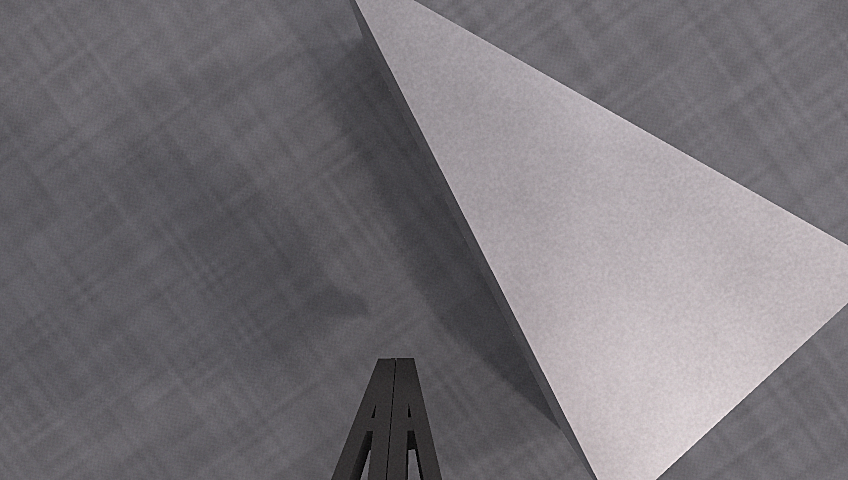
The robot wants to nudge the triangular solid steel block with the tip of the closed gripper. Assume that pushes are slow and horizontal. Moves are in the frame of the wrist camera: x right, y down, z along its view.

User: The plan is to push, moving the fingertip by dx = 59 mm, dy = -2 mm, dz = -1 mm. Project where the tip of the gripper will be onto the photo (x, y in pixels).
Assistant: (640, 356)

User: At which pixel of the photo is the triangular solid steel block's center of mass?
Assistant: (579, 243)

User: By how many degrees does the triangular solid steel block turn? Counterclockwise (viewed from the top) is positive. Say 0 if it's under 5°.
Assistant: 30

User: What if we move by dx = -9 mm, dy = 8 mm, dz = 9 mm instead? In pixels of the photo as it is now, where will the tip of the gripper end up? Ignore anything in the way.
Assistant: (365, 390)
